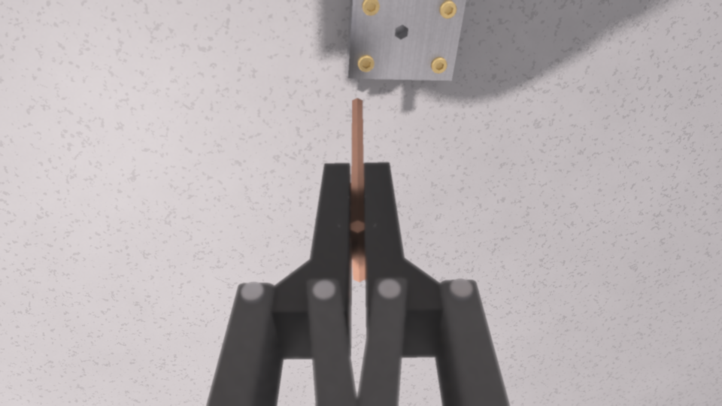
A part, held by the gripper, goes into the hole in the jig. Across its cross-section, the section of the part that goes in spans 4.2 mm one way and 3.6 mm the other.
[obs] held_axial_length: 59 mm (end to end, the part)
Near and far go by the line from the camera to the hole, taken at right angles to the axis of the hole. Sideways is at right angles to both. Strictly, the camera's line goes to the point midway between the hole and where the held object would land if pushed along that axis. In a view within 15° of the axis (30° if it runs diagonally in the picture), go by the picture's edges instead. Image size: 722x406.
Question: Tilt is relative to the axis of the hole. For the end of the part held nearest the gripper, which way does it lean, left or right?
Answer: left
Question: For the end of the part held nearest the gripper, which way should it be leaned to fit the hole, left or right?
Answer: right
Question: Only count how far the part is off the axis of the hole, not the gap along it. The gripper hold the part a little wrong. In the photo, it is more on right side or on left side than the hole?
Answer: Left side
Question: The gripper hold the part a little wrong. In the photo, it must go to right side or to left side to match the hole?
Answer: Right side
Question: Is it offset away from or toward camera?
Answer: Away
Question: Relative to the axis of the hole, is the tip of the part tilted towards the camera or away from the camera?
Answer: Towards
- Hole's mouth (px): [401, 32]
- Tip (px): [357, 102]
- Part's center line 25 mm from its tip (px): [357, 151]
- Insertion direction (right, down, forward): [-0.13, -0.57, 0.81]
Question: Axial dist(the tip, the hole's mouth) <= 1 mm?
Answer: Yes
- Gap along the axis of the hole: 0.5 mm
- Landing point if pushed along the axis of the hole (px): [357, 101]
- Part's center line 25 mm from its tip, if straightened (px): [368, 137]
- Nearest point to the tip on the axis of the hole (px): [401, 32]
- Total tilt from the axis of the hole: 13°
